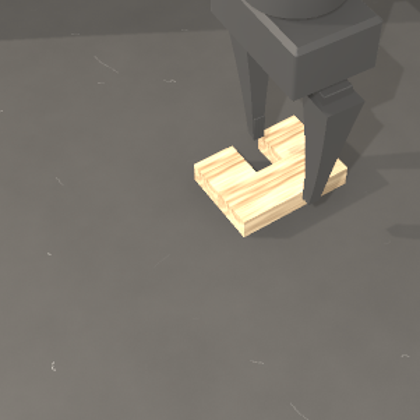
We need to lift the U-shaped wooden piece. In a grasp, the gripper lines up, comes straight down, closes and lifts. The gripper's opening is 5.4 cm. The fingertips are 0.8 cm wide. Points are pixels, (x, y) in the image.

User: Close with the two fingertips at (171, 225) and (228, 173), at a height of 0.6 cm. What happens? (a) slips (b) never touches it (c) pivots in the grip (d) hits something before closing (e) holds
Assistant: d
